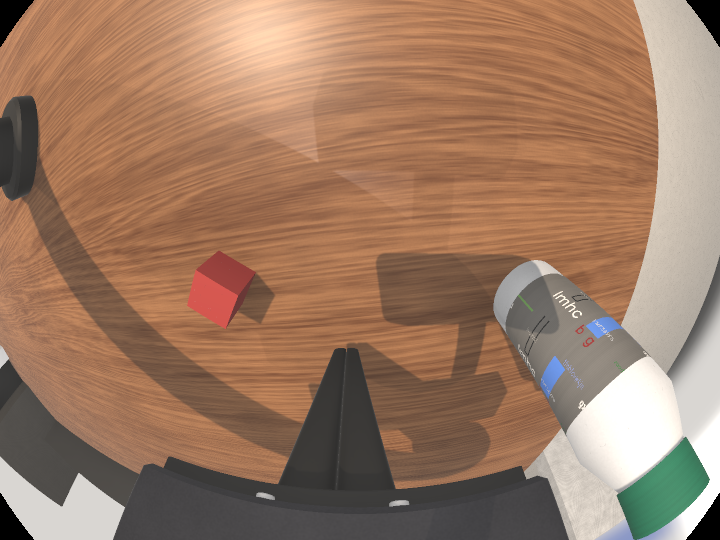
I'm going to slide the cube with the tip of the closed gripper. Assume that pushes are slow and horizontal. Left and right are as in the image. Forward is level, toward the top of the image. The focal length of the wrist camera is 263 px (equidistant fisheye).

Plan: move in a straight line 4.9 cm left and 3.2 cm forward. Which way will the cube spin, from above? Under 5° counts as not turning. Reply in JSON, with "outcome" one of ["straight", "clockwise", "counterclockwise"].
{"outcome": "counterclockwise"}
